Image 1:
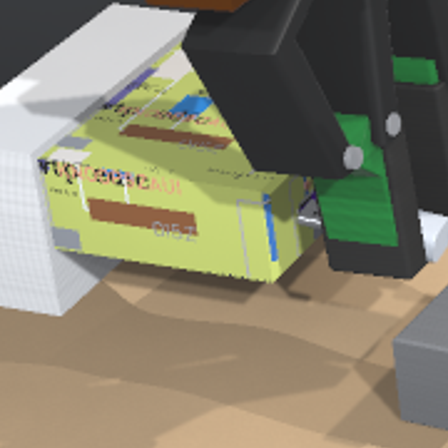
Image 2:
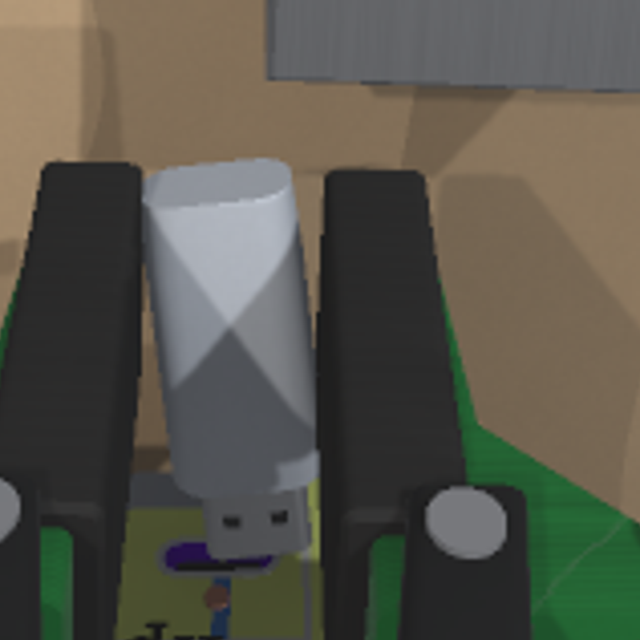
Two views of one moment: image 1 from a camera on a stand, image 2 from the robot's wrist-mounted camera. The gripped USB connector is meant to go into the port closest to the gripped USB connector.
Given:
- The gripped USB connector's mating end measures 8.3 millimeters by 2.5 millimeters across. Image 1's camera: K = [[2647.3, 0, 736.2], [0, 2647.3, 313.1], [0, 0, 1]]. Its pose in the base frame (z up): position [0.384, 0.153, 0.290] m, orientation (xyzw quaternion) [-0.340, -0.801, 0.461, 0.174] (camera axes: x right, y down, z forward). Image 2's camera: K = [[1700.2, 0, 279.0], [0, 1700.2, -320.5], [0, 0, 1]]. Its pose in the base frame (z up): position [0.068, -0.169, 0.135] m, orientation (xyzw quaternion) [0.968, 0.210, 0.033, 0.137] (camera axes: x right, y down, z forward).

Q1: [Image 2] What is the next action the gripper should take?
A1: Swing the gripped USB connector's tail end 5° to the right and 7° toward the viewer, pivoting on its tip. Shift the gripped USB connector 3 mm to the left. Then slide it straight in.
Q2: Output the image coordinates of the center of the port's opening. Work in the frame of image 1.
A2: (308, 203)
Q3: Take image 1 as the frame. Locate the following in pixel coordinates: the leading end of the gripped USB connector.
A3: (304, 211)
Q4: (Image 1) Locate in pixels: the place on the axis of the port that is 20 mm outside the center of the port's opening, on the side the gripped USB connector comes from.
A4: (394, 215)
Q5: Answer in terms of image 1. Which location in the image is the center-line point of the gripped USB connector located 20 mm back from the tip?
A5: (394, 230)
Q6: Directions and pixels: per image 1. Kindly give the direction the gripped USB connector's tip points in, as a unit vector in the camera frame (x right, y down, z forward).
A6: [-0.97, -0.20, 0.16]
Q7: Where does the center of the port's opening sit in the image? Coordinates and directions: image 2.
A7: (218, 556)
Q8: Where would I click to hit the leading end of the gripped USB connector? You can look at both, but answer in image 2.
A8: (260, 548)
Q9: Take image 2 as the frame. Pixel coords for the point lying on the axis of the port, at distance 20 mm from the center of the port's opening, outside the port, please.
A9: (211, 339)
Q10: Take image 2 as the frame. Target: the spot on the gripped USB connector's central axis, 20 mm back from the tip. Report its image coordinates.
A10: (231, 313)
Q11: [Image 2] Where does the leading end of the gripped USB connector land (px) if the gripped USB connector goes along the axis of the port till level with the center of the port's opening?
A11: (260, 554)
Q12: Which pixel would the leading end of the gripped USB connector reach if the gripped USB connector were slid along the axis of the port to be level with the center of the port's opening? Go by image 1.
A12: (301, 211)
